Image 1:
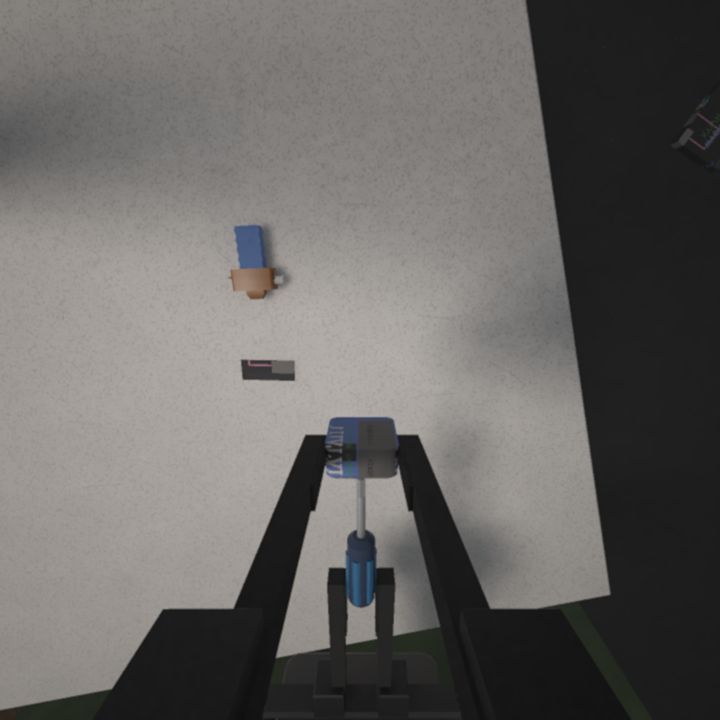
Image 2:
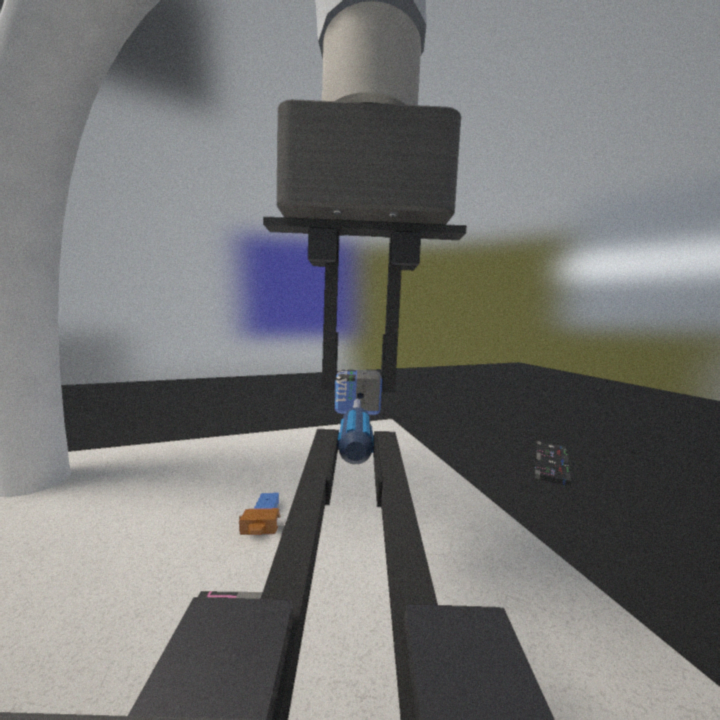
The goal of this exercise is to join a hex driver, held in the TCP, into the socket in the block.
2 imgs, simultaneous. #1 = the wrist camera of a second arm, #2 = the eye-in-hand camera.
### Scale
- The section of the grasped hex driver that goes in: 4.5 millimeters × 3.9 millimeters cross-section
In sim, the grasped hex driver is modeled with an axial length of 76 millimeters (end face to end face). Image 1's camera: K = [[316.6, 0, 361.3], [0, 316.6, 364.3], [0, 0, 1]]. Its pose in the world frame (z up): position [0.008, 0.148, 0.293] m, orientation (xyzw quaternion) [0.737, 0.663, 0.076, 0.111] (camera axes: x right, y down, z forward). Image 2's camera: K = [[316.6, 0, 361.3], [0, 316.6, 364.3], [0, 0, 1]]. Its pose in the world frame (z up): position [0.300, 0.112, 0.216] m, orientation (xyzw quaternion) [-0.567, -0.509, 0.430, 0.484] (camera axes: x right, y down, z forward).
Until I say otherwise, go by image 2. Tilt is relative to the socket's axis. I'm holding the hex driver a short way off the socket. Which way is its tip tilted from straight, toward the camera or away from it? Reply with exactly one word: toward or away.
away

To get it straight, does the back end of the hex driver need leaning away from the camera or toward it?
Away from the camera

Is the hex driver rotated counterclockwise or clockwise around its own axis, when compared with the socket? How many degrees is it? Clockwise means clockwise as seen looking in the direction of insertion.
Unclear from this view: probably between 1° clockwise and 37° counterclockwise. I'd look again from closer, or from another side.
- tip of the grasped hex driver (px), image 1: (361, 477)
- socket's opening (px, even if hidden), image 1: (364, 461)
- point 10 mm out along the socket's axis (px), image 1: (364, 478)
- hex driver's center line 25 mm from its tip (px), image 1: (361, 520)
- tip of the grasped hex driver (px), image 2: (357, 401)
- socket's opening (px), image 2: (360, 395)
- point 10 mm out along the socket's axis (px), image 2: (360, 400)
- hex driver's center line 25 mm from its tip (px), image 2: (356, 413)
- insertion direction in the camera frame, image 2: [0.00, -0.21, 0.98]
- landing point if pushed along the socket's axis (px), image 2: (357, 397)
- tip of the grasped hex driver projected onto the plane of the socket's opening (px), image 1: (361, 459)
